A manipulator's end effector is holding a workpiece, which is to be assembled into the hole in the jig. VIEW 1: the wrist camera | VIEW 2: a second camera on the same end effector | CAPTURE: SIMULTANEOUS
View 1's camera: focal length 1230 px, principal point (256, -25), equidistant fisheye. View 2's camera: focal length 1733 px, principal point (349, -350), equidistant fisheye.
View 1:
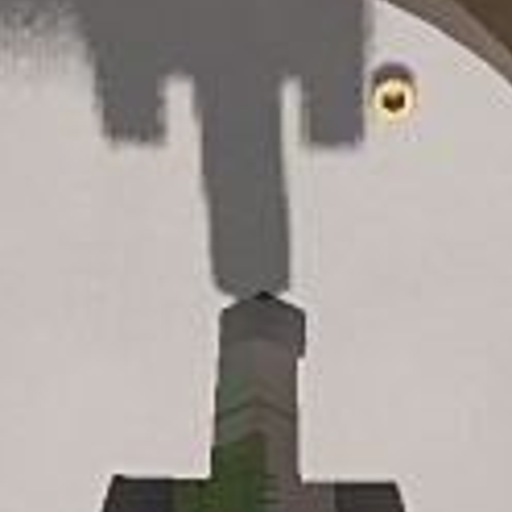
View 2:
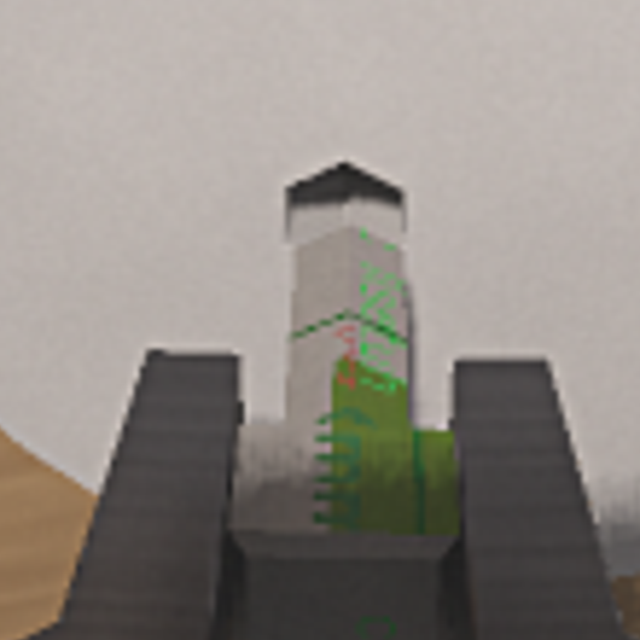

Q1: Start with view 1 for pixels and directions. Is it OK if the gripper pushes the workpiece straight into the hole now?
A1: Yes. It's lined up and straight, so push it straight in.
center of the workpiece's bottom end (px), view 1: (257, 374)
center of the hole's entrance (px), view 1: (262, 333)
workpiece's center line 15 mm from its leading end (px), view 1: (255, 472)
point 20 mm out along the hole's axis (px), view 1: (260, 455)
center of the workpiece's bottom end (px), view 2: (349, 272)
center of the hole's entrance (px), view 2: (343, 219)
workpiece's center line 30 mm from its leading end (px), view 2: (342, 580)
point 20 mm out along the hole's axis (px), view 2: (339, 393)
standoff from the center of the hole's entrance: 7.0 mm
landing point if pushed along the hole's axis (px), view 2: (350, 216)
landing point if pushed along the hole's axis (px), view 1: (257, 335)

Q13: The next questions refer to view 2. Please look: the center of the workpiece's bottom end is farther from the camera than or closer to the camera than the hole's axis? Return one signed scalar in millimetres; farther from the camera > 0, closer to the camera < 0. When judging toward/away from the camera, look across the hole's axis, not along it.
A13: -0.3
